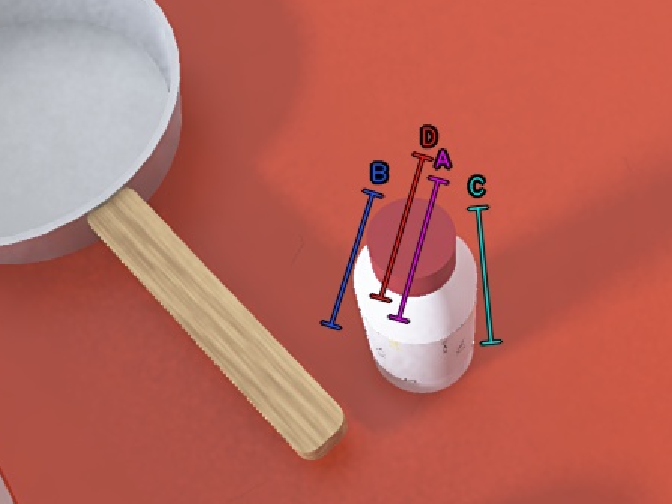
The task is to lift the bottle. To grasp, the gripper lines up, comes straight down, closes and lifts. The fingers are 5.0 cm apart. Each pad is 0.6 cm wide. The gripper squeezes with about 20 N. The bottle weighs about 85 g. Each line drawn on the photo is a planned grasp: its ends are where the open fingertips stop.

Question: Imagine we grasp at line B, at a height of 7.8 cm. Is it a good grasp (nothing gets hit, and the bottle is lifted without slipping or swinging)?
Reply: No.
